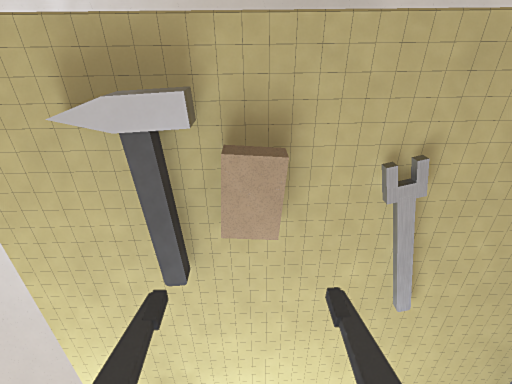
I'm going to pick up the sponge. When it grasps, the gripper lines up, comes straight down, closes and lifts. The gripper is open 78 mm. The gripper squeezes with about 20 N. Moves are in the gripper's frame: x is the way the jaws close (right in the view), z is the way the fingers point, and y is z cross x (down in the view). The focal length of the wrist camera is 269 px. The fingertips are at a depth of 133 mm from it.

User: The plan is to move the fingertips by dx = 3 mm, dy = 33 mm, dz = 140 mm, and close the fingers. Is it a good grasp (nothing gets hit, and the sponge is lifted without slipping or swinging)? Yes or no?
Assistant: Yes
